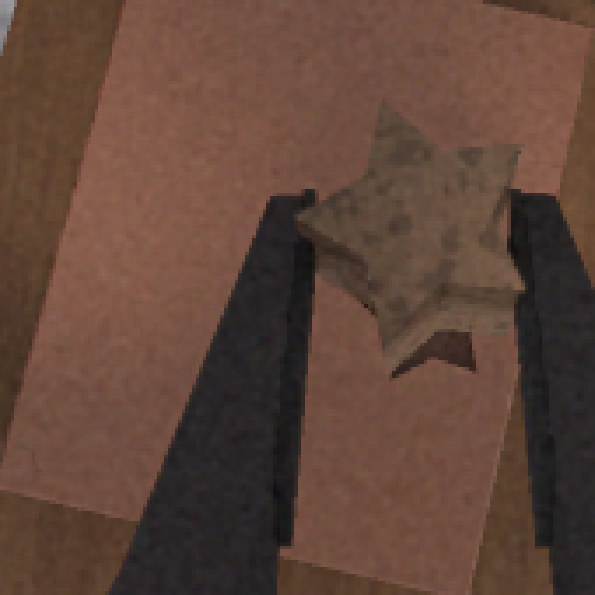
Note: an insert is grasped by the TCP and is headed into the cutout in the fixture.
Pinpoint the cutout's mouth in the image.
(428, 317)
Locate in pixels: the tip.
(419, 275)
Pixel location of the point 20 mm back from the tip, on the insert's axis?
(420, 241)
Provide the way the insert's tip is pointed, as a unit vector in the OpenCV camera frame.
[0.01, 0.19, 0.98]
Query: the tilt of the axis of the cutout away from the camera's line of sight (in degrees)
7
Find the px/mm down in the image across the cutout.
7.5
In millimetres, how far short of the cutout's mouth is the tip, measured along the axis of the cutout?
Can't tell exactly from nearly end-on: roughly 71 to 97 mm. A look from the side would help.
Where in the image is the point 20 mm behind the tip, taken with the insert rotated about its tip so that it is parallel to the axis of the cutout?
(420, 241)
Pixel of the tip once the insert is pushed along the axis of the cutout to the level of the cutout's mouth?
(418, 356)
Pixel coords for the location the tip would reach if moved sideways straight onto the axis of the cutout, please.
(435, 218)
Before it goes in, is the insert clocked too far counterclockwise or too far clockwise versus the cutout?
counterclockwise
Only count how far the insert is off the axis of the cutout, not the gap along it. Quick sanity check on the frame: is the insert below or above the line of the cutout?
Below
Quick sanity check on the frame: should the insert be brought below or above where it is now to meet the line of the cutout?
Above
